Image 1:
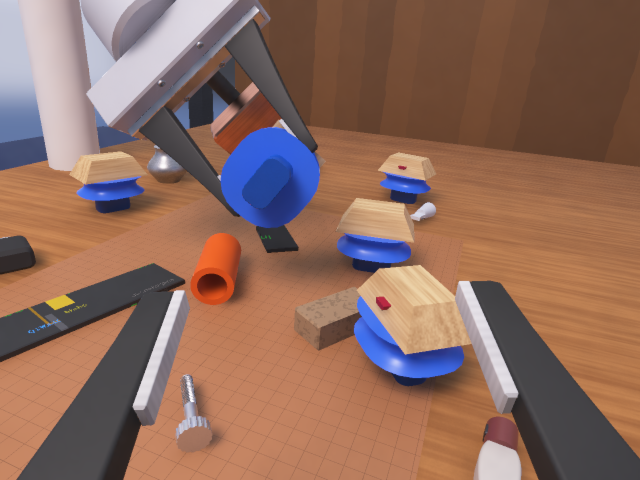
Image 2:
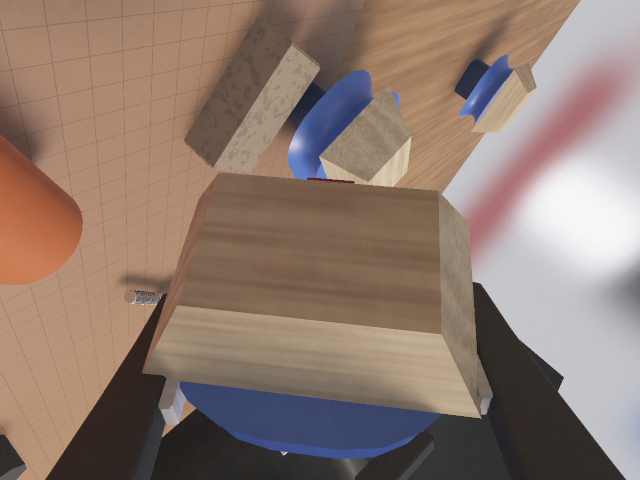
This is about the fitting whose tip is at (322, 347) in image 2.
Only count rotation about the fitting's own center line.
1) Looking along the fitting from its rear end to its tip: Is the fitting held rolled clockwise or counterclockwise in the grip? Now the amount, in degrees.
Clockwise, 9°
